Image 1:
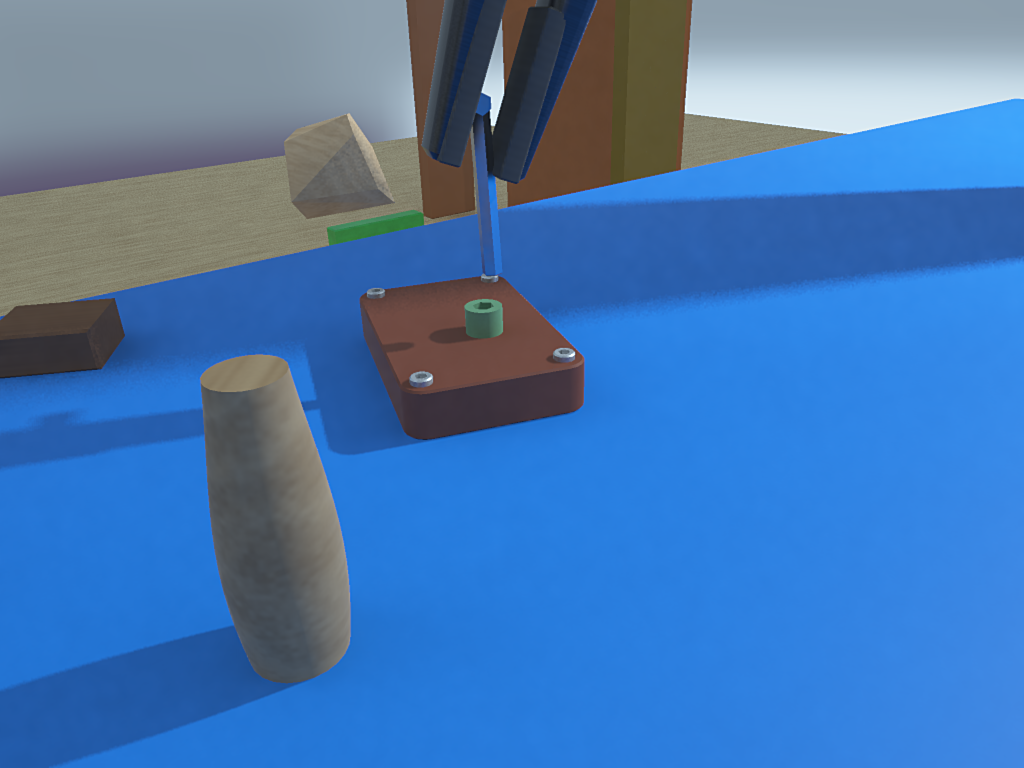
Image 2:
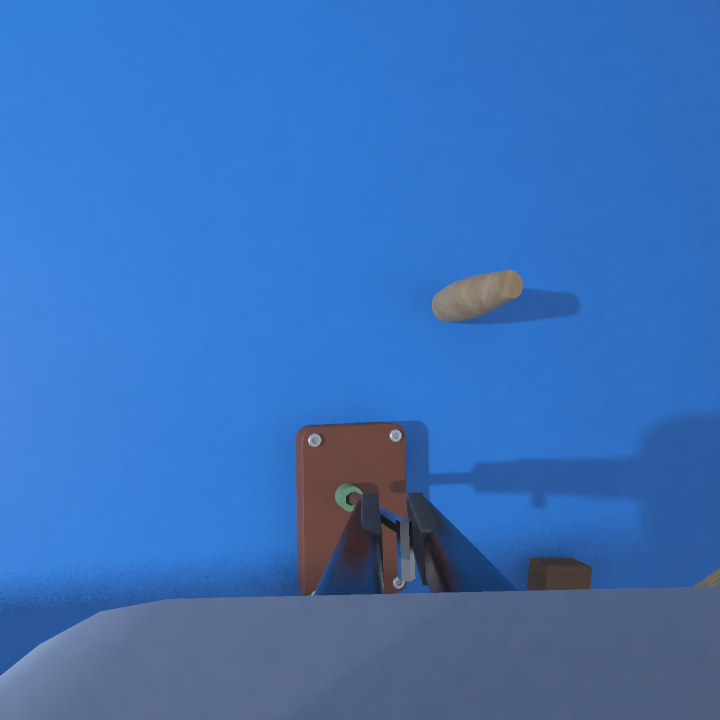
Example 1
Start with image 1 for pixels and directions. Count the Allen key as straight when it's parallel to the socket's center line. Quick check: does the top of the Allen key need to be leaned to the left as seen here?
No.

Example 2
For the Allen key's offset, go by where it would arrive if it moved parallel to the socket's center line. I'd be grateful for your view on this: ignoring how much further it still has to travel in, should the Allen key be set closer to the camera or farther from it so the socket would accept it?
farther

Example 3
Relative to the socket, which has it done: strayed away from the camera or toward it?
toward

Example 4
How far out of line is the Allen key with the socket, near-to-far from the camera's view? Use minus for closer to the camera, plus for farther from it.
-2 mm

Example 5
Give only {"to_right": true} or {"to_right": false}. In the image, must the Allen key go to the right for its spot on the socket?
{"to_right": false}

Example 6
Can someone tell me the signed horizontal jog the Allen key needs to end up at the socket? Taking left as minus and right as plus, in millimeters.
-3 mm

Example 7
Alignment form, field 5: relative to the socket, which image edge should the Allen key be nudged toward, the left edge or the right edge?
Left edge
